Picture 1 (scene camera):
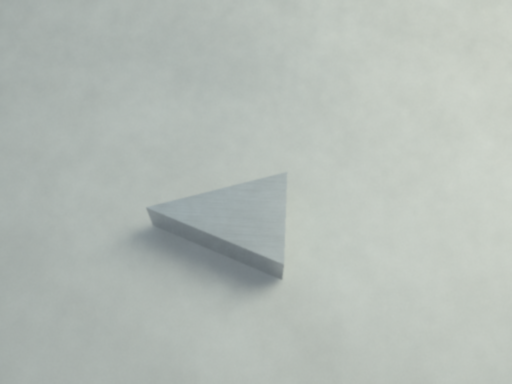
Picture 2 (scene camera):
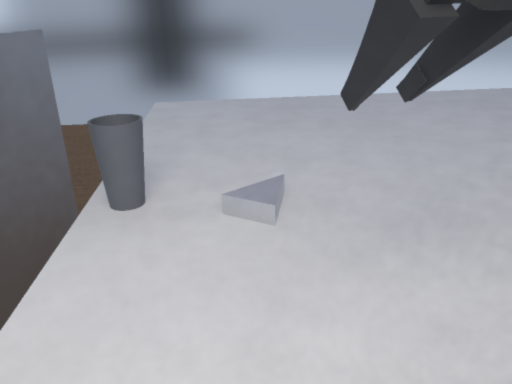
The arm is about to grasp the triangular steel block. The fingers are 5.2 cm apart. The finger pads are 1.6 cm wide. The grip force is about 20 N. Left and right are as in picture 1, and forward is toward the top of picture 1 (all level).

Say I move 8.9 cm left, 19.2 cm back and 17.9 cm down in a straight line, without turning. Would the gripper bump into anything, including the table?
Yes
